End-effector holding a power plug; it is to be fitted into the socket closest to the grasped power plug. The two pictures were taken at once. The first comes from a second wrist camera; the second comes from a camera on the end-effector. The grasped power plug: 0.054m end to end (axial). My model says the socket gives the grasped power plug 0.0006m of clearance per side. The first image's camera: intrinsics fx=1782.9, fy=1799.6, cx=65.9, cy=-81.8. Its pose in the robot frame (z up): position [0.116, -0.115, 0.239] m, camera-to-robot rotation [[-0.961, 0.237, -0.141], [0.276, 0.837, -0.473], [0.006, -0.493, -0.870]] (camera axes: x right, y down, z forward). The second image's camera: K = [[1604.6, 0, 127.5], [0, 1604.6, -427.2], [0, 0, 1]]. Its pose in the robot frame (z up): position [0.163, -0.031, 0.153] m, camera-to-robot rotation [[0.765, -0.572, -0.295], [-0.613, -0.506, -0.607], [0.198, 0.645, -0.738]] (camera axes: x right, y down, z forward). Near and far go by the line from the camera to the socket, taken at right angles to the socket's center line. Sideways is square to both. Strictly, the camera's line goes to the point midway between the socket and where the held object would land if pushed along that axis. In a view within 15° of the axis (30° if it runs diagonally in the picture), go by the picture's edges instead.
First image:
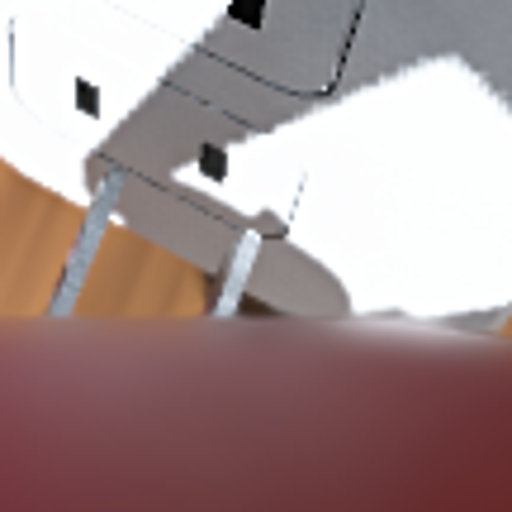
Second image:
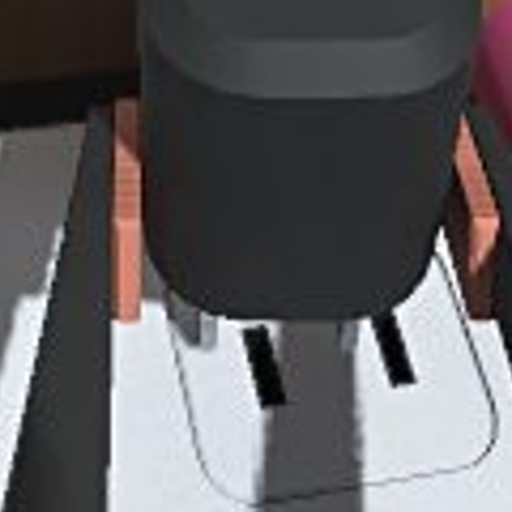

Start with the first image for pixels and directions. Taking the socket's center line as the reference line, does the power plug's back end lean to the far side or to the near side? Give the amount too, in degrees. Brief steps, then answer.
Tip at (179, 208)
10 mm back along its center line: (137, 313)
If it were straight, that would be at (125, 306)
The difference has a component of 0.8 px to the far side
At about 3.35 px/mm, that's 0.8 / 3.35 = 0.2 mm
Its back end leans asin(0.2 / 10) = 1° that way, so its tip points to the near side
Final answer: 1° to the far side

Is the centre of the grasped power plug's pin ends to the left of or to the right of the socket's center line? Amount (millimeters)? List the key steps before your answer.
Tip at (179, 208), socket at (149, 131)
Gap along the axis ≈ 4.2 mm
Pushed straight in, it lands at (201, 168)
Its miss has a component of 63.7 px right
Scale that way ≈ 11.43 px/mm
Offset = 63.7 / 11.43 = 5.6 mm
Final answer: 5.6 mm right

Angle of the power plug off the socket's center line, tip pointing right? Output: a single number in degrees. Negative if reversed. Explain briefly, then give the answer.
Tip at (179, 208)
10 mm back along its center line: (137, 313)
If it were straight, that would be at (125, 306)
The difference has a component of 14.9 px right
At about 11.89 px/mm, that's 14.9 / 11.89 = 1.3 mm
Its back end leans asin(1.3 / 10) = 7° that way, so its tip points left
Final answer: -7

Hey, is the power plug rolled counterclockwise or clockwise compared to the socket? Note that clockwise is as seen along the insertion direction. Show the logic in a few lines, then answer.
Across its tip, its midline runs from (105, 173) to (253, 242)
Matched to the socket, that would run from (104, 178) to (256, 238)
So it's rolled about 12° clockwise
Final answer: Clockwise

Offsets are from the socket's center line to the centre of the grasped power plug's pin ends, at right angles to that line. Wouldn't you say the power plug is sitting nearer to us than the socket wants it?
No
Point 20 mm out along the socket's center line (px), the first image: (36, 326)
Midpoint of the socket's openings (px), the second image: (328, 355)
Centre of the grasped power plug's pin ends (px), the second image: (275, 319)
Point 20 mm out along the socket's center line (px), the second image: (373, 250)
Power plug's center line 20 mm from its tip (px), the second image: (286, 204)
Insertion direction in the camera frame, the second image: [-0.11, 0.76, 0.64]
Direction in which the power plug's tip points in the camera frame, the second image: [0.01, 0.78, 0.63]
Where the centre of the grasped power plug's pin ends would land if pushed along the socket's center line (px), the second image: (267, 340)
